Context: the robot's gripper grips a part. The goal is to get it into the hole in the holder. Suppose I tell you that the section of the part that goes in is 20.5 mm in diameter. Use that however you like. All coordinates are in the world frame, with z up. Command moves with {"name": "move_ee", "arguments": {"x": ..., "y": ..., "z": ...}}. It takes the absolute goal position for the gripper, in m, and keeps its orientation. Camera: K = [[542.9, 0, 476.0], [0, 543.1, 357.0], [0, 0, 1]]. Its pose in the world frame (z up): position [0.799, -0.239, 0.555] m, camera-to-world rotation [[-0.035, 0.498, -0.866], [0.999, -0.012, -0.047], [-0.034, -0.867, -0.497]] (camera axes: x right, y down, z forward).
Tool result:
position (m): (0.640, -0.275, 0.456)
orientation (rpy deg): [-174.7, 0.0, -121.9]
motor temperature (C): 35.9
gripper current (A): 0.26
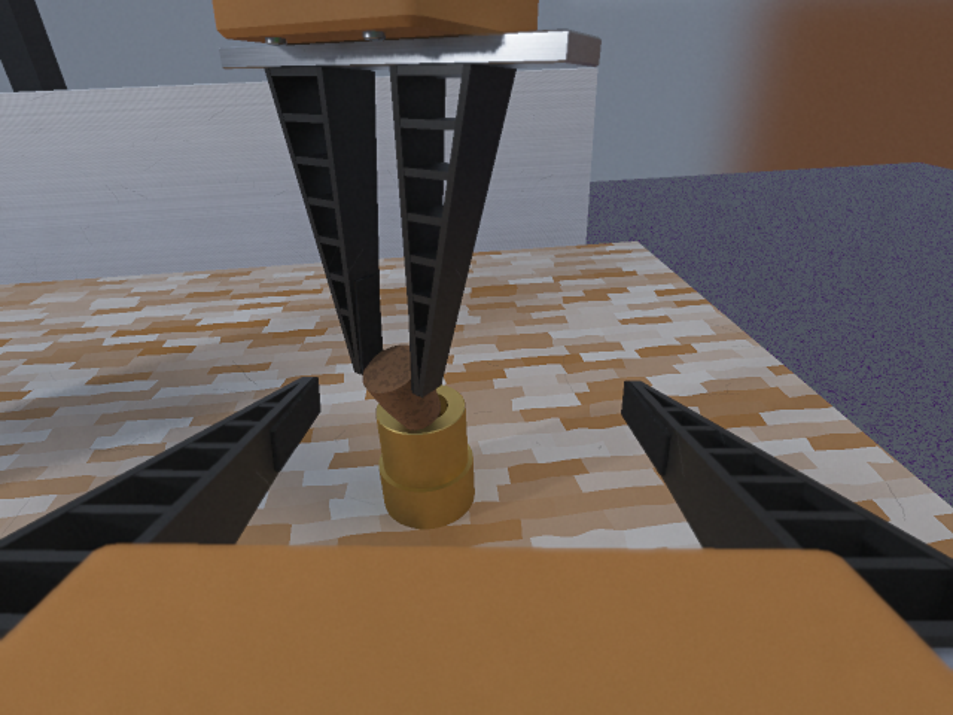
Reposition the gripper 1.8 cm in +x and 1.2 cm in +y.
{"name": "move_ee", "arguments": {"x": 0.658, "y": -0.263, "z": 0.456}}
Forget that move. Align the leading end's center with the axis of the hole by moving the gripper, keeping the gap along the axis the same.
{"name": "move_ee", "arguments": {"x": 0.632, "y": -0.276, "z": 0.456}}
